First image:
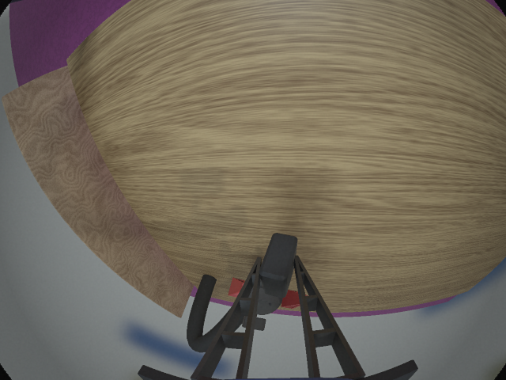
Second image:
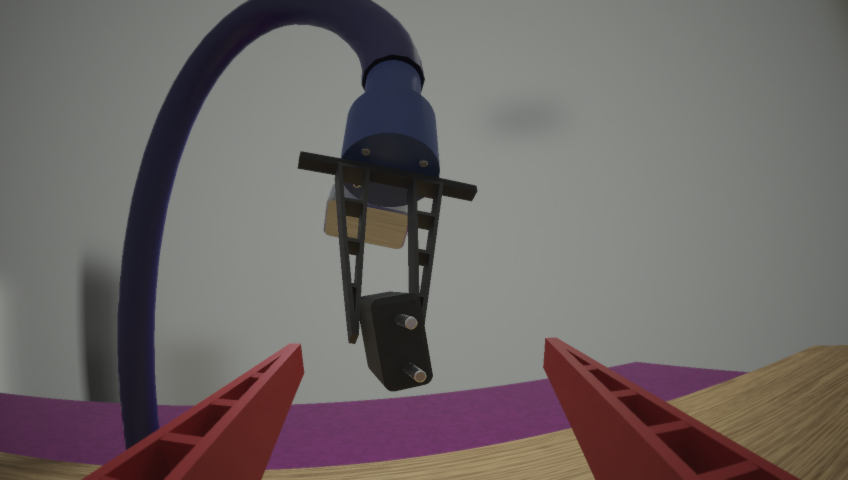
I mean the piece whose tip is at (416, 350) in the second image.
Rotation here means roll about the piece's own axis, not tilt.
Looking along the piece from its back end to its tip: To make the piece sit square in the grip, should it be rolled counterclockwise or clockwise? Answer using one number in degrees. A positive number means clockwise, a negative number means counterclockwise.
-17
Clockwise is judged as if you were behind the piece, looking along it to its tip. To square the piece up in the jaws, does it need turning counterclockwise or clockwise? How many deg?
Counterclockwise, 17°
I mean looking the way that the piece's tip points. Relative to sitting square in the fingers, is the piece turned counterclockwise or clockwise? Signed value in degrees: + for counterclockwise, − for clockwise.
-17
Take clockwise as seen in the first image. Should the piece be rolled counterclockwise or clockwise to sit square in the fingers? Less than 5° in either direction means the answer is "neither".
Counterclockwise
